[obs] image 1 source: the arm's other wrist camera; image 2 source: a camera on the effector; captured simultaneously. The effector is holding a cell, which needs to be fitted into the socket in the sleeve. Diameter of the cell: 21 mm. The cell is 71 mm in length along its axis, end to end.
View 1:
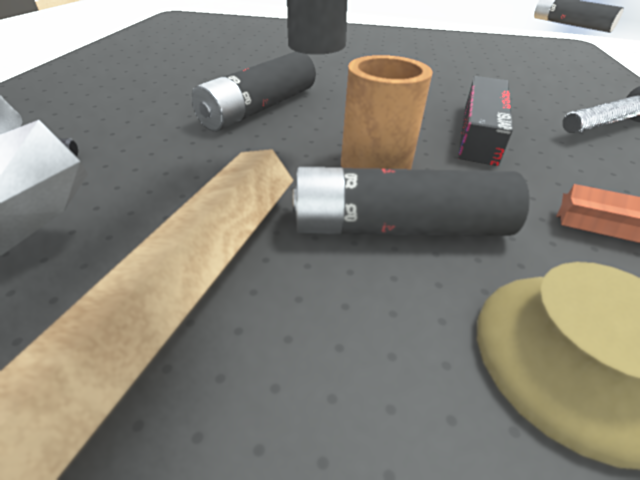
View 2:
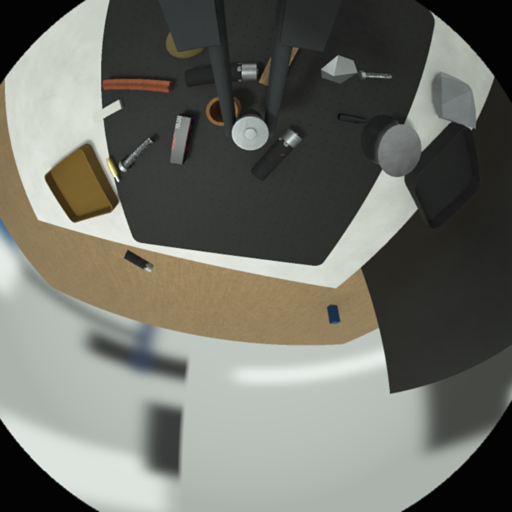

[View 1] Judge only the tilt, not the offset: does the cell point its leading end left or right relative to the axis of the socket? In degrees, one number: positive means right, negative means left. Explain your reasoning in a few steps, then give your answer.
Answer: Leading end at (317, 45)
10 mm back along its center line: (317, 14)
If it were straight, that would be at (317, 14)
The difference has a component of 0.7 px left
At about 2.88 px/mm, that's 0.7 / 2.88 = 0.2 mm
Its tail end leans asin(0.2 / 10) = 1° that way, so its leading end points right
=> 1

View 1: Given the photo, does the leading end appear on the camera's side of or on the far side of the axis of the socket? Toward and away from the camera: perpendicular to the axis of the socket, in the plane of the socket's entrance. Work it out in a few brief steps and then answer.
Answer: Leading end at (317, 45), socket at (390, 68)
Gap along the axis ≈ 4.4 mm
Pushed straight in, it lands at (316, 58)
Its miss has a component of 5.4 px away from the camera
Scale that way ≈ 0.87 px/mm
Offset = 5.4 / 0.87 = 6.2 mm
=> Far side

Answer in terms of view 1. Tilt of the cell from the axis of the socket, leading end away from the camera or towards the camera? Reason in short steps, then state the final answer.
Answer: Leading end at (317, 45)
10 mm back along its center line: (317, 14)
If it were straight, that would be at (317, 14)
The difference has a component of 0.3 px towards the camera
At about 0.69 px/mm, that's 0.3 / 0.69 = 0.4 mm
Its tail end leans asin(0.4 / 10) = 2° that way, so its leading end points away from the camera
=> Away
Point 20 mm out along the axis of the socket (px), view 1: (399, 3)
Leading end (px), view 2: (250, 119)
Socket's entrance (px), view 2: (221, 111)
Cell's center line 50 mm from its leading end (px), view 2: (250, 128)
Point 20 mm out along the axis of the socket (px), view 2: (217, 113)
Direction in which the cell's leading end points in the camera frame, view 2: [0.00, -0.74, 0.68]
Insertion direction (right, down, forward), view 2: [0.03, -0.76, 0.65]
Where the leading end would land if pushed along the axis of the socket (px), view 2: (250, 119)
